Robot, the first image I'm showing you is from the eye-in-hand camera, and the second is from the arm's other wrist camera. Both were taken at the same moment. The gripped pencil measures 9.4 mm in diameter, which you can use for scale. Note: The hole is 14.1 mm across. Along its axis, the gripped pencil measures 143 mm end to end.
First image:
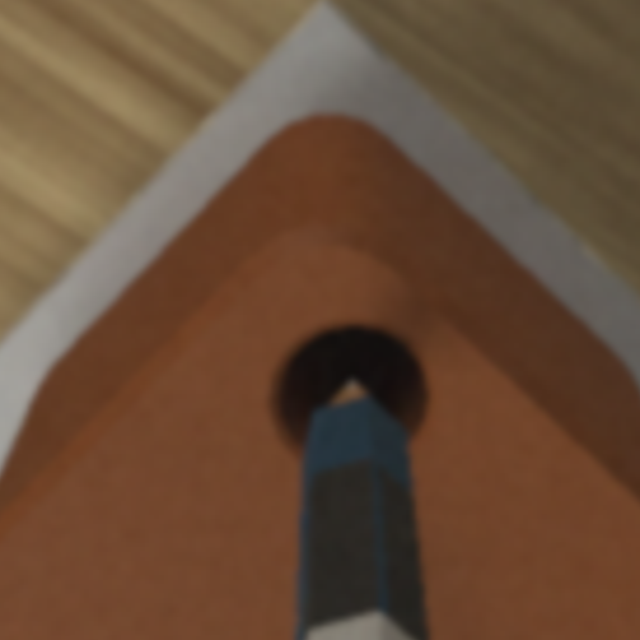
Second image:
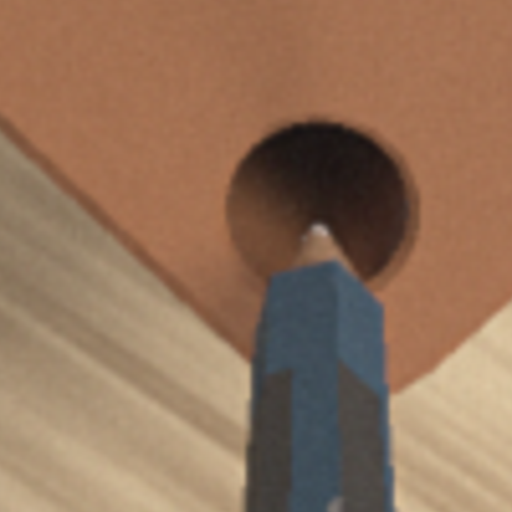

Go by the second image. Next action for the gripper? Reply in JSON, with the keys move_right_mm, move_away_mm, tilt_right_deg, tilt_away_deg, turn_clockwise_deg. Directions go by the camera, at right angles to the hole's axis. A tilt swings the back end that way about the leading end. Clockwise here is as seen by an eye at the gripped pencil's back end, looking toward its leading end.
{"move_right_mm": -0.1, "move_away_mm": -1.2, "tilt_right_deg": 0, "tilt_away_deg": 0, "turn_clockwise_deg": 0}
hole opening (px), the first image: (353, 400)
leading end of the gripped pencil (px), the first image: (352, 388)
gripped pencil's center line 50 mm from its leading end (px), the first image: (358, 573)
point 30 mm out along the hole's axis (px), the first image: (357, 501)
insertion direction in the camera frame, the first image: [0.01, -0.31, 0.95]
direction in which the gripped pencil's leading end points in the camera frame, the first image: [0.01, -0.31, 0.95]
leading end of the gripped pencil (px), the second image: (317, 230)
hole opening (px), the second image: (317, 214)
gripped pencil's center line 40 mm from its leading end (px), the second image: (317, 449)
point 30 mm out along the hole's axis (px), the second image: (317, 367)
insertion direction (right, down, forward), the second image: [0.00, -0.49, 0.87]
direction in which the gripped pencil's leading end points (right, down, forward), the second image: [0.00, -0.49, 0.87]
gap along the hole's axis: 0.1 mm
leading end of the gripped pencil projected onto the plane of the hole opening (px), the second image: (317, 229)
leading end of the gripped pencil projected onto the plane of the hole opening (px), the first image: (352, 387)
